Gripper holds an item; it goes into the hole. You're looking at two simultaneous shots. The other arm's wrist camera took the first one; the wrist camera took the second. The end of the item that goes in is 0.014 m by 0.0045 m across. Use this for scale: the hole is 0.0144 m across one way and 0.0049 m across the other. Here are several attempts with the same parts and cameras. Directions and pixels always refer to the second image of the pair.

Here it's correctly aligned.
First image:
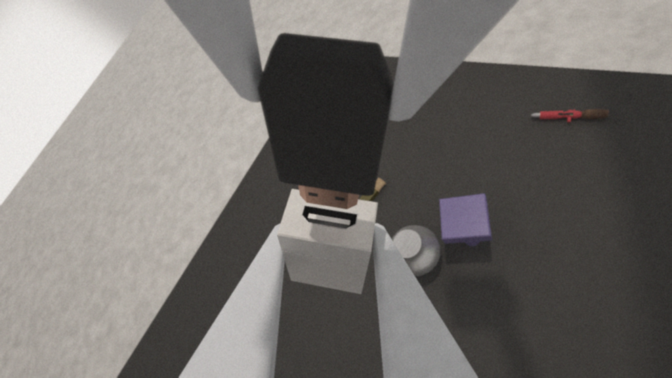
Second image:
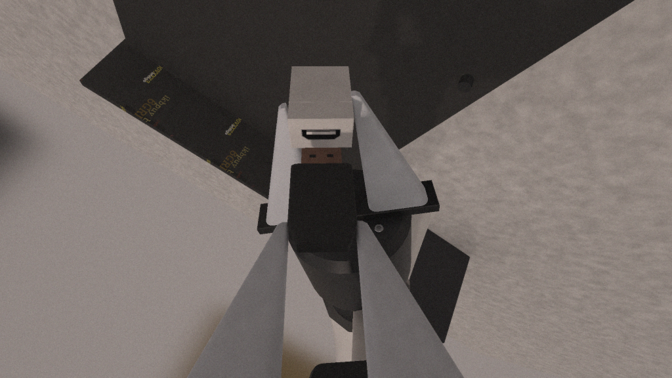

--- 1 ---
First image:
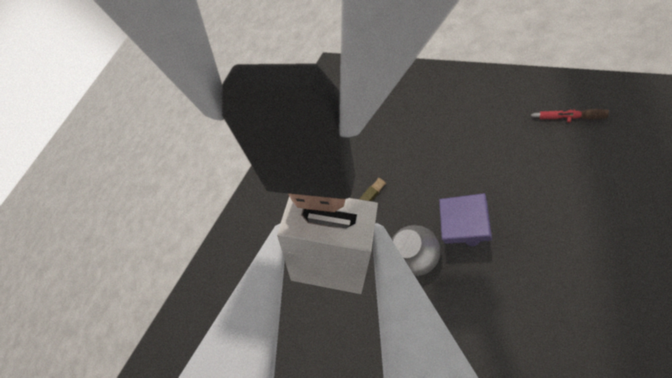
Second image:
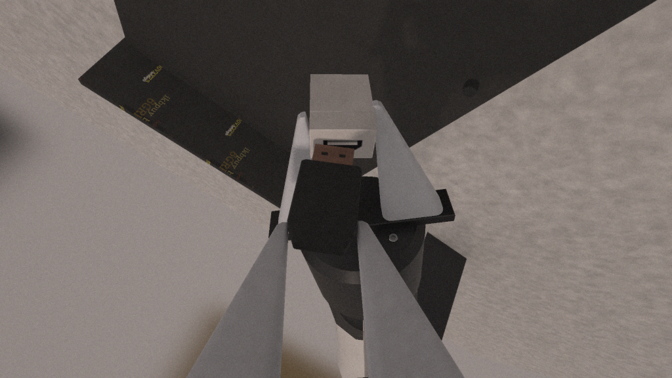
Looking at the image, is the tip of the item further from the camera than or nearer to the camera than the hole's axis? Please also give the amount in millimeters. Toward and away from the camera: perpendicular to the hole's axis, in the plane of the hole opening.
nearer, 2 mm
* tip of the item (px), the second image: (334, 150)
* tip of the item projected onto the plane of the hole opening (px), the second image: (334, 142)

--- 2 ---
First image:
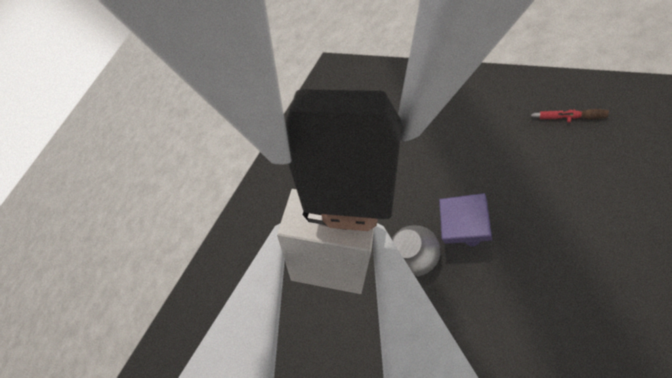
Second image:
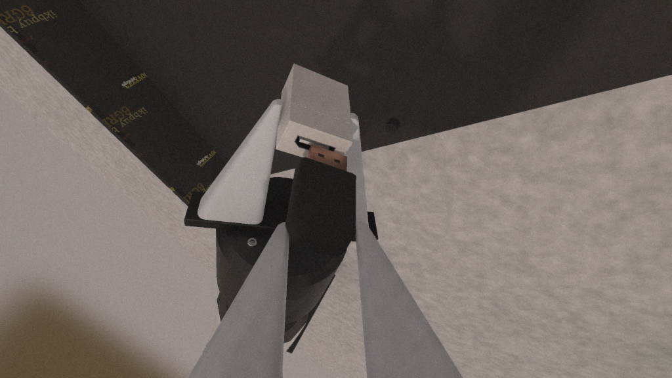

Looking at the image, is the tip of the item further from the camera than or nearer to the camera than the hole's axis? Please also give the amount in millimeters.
further, 3 mm
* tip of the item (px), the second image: (327, 154)
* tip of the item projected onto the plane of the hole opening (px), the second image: (327, 152)

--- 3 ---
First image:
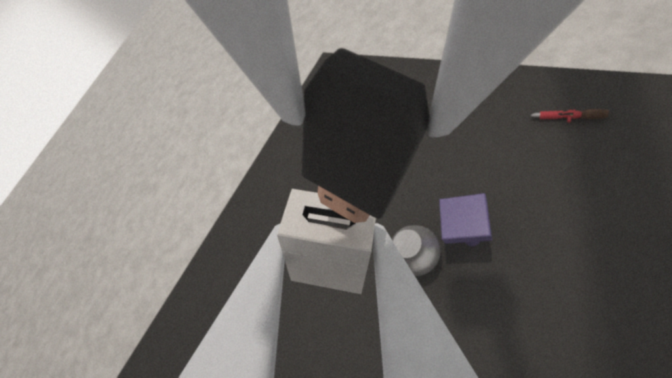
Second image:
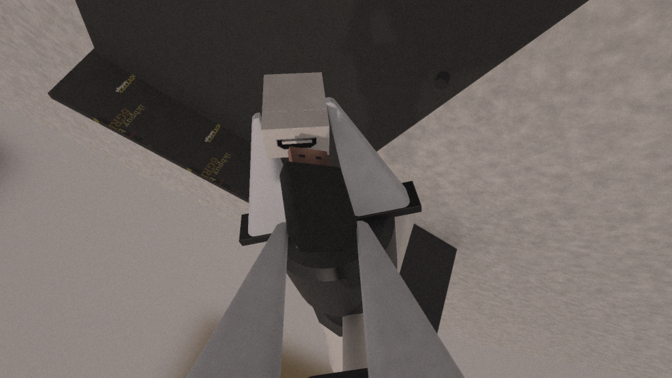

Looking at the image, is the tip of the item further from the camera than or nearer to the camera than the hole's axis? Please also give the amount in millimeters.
nearer, 1 mm
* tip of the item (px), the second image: (306, 152)
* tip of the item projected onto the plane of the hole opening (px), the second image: (305, 142)

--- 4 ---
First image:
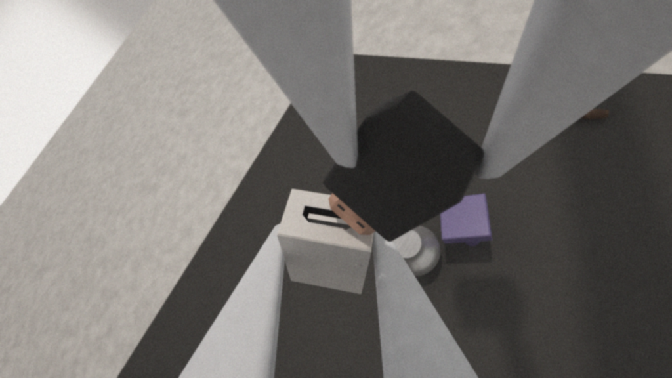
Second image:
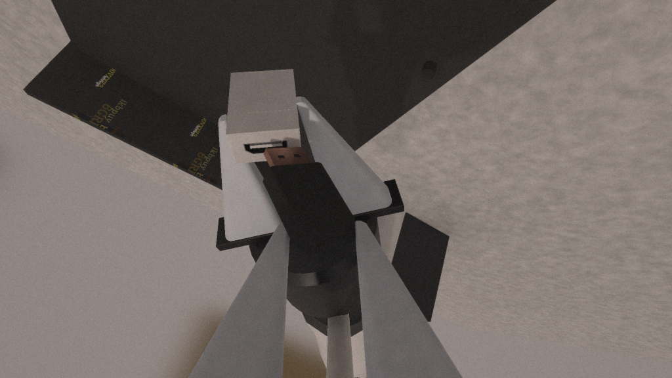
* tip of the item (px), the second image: (282, 151)
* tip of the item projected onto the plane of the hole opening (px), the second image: (281, 146)
